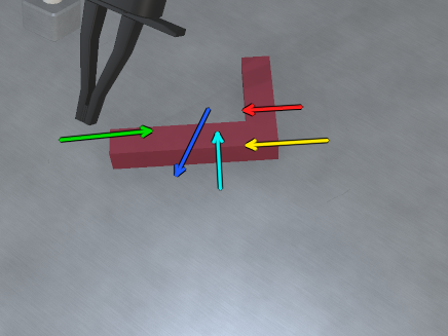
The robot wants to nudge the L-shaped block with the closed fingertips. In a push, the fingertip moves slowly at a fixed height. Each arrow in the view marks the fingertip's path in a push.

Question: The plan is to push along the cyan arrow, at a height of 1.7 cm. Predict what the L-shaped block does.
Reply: It slides along with almost no turn.
